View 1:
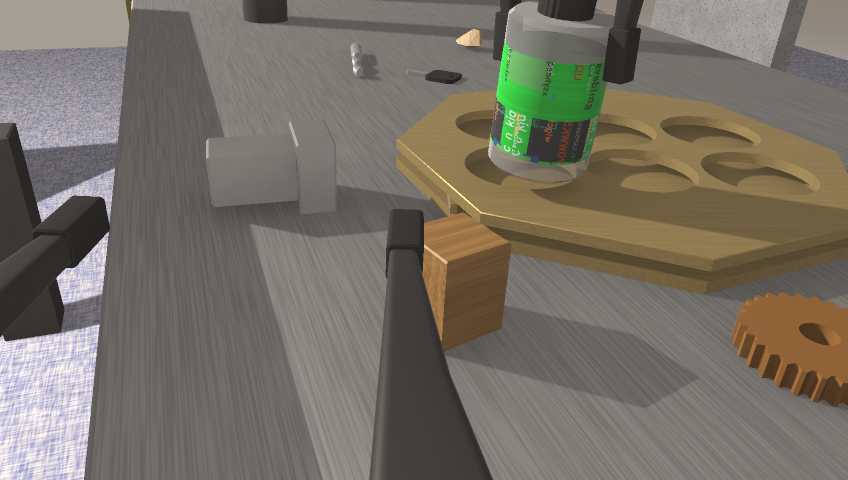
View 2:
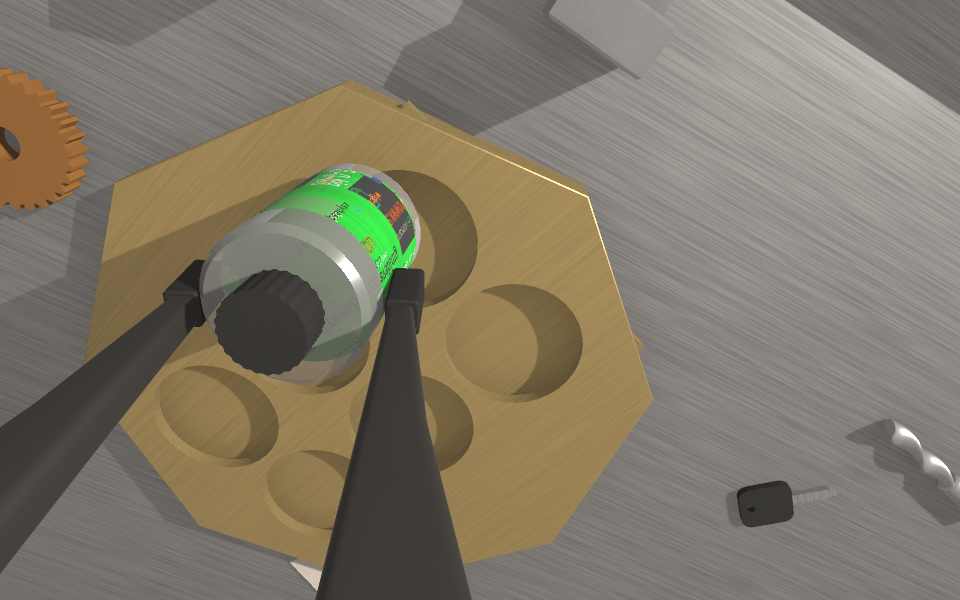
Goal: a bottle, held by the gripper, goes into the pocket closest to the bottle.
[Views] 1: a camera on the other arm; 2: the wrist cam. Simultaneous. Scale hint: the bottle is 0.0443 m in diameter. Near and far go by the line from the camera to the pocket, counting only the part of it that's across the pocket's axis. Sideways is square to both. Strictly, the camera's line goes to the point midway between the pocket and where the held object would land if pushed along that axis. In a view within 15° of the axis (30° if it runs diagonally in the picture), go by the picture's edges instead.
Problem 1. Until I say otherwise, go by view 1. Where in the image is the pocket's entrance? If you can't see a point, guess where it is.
(520, 165)
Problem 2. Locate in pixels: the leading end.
(536, 162)
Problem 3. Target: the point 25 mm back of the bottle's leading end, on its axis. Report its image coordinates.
(546, 109)
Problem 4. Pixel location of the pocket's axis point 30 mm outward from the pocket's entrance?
(527, 104)
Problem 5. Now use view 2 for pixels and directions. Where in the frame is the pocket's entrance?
(403, 243)
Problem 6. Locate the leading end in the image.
(357, 226)
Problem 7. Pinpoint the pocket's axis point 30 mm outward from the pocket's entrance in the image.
(389, 278)
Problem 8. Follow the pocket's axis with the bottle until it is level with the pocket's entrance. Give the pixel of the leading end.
(362, 218)
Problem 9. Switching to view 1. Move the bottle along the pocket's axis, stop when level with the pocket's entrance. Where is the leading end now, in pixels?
(534, 179)
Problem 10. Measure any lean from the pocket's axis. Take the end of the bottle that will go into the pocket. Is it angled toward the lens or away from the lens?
Away from the lens
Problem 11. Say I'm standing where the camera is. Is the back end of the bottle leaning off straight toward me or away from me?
Toward
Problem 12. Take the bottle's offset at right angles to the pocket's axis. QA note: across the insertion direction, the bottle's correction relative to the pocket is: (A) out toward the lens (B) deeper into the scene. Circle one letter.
B
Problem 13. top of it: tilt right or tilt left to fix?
left
